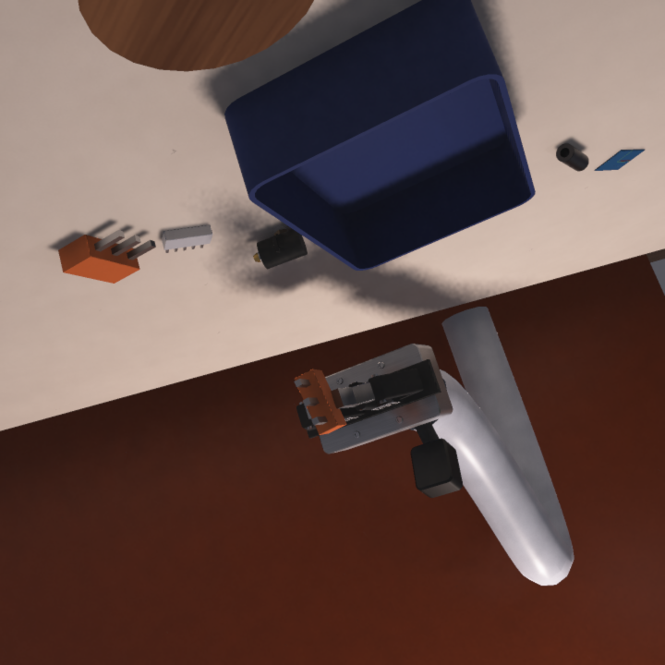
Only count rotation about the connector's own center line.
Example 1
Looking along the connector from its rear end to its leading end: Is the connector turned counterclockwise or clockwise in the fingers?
Clockwise

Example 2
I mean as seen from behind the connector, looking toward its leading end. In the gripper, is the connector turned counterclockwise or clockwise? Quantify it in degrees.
7° clockwise
